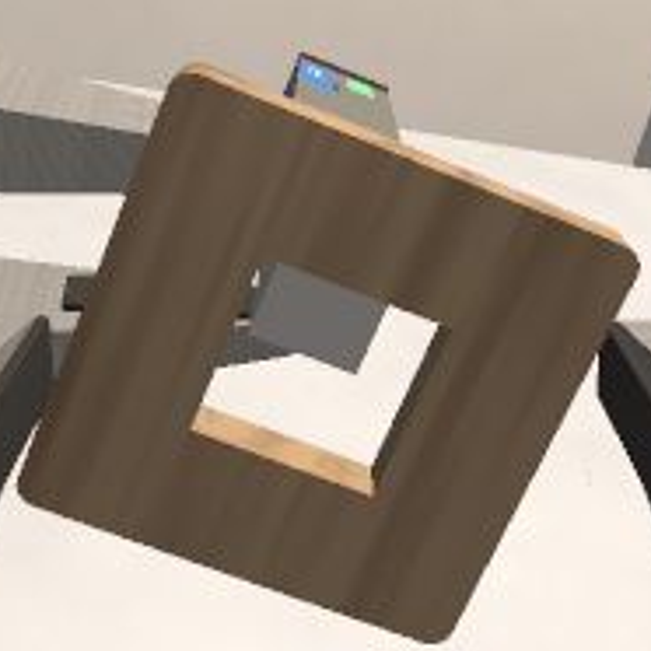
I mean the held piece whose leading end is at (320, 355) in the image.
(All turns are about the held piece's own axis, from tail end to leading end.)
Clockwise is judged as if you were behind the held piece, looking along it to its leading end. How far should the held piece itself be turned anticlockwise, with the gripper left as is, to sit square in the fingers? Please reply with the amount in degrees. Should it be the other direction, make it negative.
22.1
